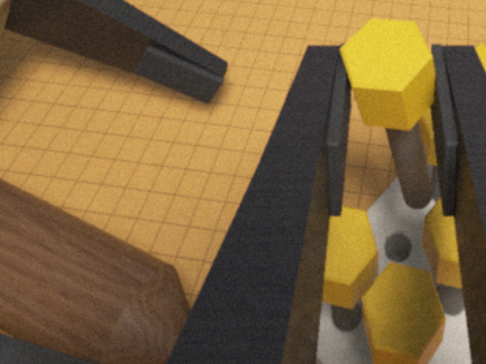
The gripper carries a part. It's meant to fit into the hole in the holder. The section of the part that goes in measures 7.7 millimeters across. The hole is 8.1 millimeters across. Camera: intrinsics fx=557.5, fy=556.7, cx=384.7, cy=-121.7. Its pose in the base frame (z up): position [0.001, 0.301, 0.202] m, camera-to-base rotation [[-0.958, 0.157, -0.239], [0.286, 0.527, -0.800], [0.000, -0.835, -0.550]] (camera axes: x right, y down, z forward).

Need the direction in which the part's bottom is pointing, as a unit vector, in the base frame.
[-0.15, 0.00, -0.99]
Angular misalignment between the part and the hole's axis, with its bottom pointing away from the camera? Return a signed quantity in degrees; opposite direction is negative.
3
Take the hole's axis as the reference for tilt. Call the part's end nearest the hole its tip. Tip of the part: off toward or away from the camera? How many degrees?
Away, 3°
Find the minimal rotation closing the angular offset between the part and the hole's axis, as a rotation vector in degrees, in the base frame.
[0, -9, 0]
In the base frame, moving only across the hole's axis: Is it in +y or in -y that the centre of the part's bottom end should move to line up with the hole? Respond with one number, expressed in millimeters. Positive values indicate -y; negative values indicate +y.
6
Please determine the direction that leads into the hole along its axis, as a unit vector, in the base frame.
[0.00, 0.00, -1.00]
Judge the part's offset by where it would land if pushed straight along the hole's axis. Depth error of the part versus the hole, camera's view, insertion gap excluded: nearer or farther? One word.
nearer
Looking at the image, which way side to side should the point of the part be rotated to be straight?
Left
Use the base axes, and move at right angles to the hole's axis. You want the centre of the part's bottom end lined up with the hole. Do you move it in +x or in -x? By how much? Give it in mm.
3 mm +x
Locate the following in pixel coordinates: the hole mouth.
[398, 246]
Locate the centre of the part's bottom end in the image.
[417, 193]
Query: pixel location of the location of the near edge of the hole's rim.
[397, 261]
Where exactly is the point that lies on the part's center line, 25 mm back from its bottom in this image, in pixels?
[405, 141]
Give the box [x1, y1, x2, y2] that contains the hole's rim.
[384, 232, 411, 261]
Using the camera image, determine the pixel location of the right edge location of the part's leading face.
[432, 193]
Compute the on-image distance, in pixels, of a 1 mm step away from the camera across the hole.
3.7
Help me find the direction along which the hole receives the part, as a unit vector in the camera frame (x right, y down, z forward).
[0.00, 0.84, 0.55]
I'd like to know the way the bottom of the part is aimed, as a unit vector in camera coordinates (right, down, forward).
[0.14, 0.80, 0.58]
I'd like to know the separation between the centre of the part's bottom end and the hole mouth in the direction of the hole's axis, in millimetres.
40
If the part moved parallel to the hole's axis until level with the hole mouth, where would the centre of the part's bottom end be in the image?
[413, 264]
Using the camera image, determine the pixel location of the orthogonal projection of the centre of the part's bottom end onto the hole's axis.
[400, 174]
